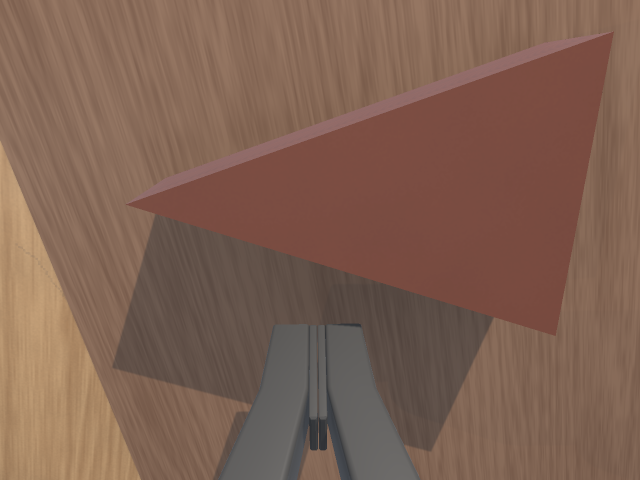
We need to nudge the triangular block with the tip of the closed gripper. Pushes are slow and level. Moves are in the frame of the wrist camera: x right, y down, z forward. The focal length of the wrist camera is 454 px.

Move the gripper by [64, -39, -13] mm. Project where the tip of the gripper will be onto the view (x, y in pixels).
[572, 197]

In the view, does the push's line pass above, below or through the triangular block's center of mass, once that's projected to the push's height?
Below it

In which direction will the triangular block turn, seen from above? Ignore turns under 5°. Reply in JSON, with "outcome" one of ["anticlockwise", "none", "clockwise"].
{"outcome": "anticlockwise"}
